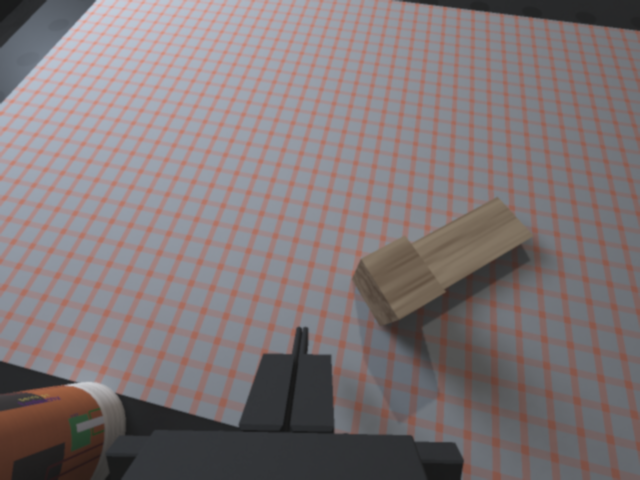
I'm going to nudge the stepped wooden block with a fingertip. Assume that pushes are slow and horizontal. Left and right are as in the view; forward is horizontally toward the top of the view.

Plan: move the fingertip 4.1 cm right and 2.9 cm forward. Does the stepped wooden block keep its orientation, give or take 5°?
Yes.

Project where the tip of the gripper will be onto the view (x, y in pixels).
[375, 281]

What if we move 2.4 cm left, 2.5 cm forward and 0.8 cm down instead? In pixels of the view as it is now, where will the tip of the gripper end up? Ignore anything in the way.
[263, 290]

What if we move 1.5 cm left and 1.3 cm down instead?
[277, 335]
